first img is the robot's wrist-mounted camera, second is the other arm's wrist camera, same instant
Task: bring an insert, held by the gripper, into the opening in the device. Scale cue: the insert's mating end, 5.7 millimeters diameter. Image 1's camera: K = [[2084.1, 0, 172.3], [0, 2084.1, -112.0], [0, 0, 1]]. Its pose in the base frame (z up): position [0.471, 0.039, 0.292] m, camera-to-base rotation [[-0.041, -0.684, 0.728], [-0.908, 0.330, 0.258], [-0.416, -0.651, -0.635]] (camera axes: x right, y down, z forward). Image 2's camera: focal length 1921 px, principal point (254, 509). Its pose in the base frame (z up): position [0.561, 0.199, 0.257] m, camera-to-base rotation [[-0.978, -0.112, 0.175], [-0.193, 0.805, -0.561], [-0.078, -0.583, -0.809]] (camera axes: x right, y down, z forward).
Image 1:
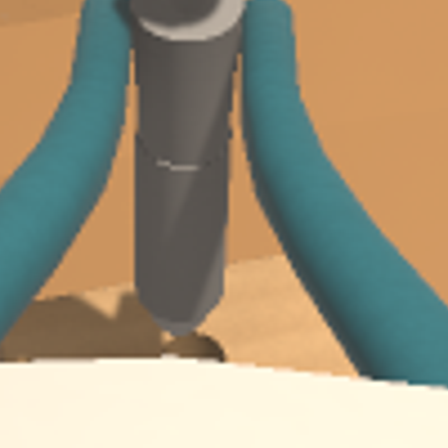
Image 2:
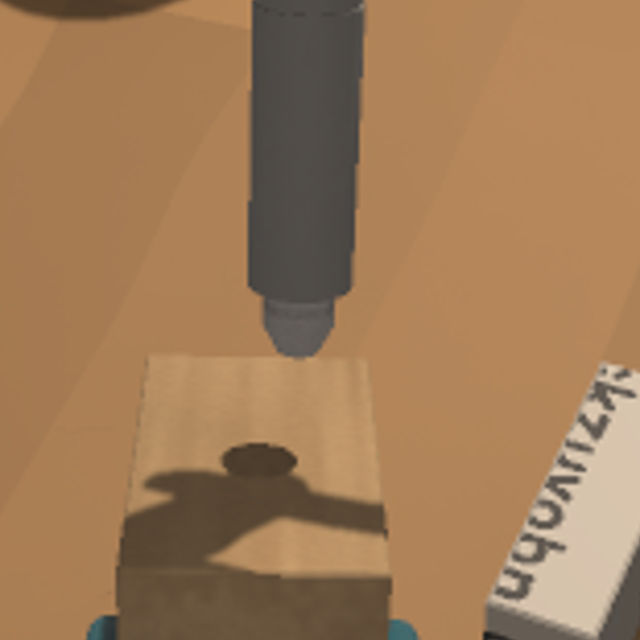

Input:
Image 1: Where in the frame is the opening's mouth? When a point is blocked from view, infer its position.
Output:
(193, 359)
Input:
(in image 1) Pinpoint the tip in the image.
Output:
(178, 321)
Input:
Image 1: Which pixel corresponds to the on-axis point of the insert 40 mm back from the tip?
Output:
(186, 34)
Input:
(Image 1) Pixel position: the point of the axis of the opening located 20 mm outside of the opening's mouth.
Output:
(199, 235)
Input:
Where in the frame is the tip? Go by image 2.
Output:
(297, 349)
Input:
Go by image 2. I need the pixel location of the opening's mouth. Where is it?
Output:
(258, 460)
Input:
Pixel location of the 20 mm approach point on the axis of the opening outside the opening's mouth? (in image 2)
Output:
(262, 236)
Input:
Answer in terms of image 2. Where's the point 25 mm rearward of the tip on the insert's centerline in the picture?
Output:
(307, 40)
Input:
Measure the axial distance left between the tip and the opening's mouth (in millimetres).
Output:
11.4 mm
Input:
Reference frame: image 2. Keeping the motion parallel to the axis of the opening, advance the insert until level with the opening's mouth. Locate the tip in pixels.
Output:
(294, 475)
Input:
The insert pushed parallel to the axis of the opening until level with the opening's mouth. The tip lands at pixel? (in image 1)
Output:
(175, 389)
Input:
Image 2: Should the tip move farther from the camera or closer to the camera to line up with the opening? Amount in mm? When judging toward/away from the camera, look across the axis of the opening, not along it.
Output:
farther, 2.5 mm
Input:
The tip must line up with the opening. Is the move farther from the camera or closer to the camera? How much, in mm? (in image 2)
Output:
farther, 2.5 mm
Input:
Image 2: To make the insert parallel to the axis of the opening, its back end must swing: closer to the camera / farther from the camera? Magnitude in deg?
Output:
farther, 1 degree
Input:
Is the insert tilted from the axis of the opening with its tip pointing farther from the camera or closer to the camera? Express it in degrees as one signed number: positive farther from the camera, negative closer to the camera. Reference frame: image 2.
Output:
1
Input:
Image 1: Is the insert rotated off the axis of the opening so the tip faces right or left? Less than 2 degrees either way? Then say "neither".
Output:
neither
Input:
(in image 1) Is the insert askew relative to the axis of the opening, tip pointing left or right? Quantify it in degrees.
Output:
0 degrees
